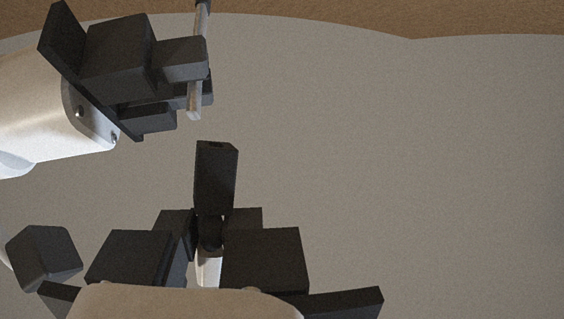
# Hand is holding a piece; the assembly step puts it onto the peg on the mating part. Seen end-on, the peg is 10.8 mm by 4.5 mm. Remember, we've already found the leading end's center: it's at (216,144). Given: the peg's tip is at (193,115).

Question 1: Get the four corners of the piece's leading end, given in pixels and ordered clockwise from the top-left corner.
(196,139), (230,142), (239,150), (198,147)
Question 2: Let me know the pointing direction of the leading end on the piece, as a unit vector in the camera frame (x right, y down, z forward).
[0.13, -0.98, -0.17]
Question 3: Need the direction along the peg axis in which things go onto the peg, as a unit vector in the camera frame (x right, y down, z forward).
[-0.05, -0.98, 0.20]
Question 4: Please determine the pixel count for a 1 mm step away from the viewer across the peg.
0.9
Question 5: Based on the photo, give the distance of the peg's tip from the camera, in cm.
11.4 cm
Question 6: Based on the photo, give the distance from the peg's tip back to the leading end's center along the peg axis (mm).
15.2
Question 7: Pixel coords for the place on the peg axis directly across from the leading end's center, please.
(192,152)
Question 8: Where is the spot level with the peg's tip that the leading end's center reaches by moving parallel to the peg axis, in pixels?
(216,104)
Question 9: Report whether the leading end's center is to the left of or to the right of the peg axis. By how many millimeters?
8.9 mm right
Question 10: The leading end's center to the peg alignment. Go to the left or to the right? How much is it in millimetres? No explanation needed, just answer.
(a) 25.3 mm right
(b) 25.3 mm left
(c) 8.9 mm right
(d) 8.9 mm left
d
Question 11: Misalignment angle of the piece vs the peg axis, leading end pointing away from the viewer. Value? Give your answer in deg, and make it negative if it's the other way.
-23
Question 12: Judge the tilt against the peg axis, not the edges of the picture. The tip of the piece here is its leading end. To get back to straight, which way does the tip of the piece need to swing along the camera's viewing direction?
Away from the camera
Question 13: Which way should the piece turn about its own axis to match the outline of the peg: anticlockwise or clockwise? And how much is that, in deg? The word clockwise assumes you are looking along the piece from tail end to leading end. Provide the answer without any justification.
17° anticlockwise
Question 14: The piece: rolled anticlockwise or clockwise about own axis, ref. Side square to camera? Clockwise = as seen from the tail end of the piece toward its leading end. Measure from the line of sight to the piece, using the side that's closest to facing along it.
Clockwise
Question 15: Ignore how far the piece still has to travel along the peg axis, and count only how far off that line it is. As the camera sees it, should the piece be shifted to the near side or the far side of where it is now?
the far side
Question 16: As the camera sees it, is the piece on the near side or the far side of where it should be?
the near side
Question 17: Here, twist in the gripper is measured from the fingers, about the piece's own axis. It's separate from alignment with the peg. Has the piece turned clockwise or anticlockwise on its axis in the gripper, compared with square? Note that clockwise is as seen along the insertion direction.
Clockwise
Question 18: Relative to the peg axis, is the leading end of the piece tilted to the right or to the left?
Right
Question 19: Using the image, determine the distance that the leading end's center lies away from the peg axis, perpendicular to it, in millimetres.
14.3
